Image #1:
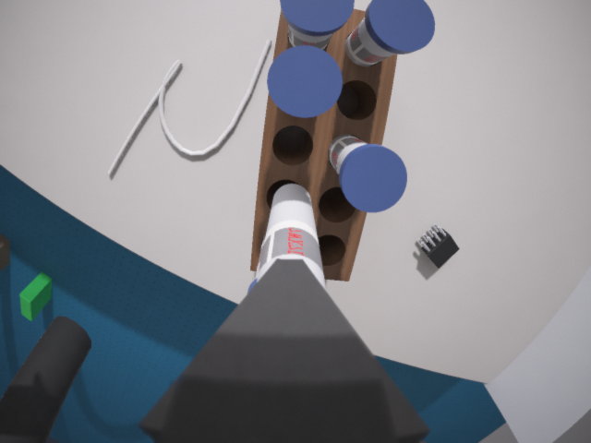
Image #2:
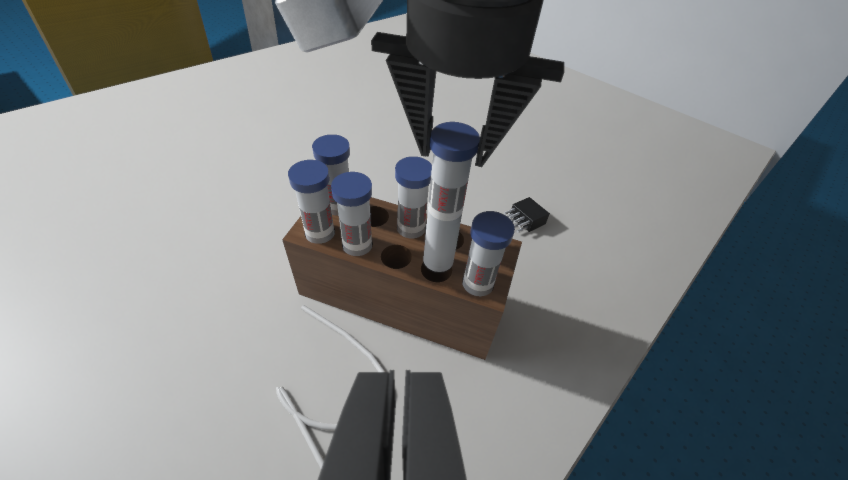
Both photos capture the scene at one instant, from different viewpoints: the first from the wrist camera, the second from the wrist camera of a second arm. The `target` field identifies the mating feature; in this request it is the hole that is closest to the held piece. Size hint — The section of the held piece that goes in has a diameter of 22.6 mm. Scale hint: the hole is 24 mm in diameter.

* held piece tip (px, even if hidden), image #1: (292, 201)
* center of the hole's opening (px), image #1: (285, 198)
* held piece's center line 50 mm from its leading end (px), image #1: (291, 239)
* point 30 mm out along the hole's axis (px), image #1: (284, 216)
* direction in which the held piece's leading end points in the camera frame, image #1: [-0.01, -0.39, 0.92]
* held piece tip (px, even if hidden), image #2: (438, 260)
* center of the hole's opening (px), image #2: (436, 269)
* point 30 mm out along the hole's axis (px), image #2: (439, 243)
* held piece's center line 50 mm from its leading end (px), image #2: (444, 214)
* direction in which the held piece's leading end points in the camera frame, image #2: [-0.06, 0.65, 0.76]
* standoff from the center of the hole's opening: 6.0 mm
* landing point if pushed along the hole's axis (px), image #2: (437, 265)
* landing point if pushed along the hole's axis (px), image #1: (292, 198)

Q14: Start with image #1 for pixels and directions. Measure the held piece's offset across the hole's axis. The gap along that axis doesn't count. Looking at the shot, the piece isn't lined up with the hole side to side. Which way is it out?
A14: Right

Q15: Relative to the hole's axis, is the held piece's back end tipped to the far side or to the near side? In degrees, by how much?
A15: 0°
